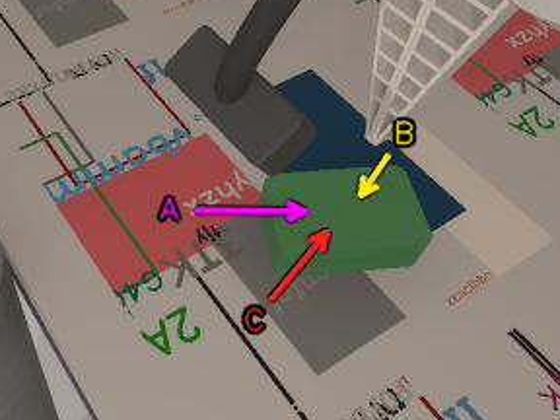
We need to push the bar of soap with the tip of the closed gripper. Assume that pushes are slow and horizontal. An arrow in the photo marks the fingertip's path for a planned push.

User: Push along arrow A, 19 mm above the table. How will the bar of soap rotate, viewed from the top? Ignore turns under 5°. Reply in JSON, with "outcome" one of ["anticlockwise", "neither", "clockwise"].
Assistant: {"outcome": "neither"}
